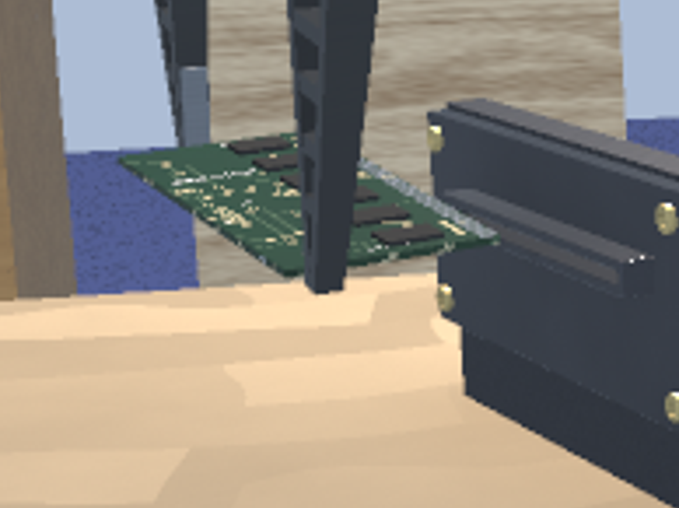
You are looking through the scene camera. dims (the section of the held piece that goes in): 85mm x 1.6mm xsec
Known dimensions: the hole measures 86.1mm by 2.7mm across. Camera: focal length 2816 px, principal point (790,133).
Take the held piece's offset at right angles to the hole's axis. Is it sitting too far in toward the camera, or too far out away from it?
Too far in toward the camera
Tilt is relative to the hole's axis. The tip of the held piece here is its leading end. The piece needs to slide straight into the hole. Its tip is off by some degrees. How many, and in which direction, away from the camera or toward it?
4 degrees, away from the camera.
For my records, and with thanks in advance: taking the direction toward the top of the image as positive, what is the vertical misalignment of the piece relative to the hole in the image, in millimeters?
+15.2 mm
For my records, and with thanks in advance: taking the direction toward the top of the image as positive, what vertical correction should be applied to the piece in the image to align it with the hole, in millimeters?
-15.2 mm
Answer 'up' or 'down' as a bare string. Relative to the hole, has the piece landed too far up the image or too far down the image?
up
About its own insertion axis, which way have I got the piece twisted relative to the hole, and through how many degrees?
Clockwise, through 7 degrees.
